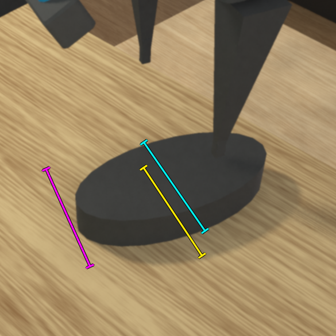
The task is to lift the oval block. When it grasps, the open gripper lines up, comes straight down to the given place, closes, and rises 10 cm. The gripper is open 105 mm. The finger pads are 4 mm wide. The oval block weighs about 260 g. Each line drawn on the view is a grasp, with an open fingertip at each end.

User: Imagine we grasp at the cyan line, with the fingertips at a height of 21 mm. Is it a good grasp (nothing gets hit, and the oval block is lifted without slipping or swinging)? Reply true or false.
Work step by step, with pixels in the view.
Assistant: Open fingertips: (143, 142) and (204, 230)
Way in: clear.
The fingers overlap it by 9 mm from their tips.
Width at the pads: 78 mm
Once gripped, the pads press on it head-on.
Weight: about 260 g
Center of mass: (172, 186), 2 mm horizontally from the middle of where it's gripped
The pads can hold that.
Answer: true
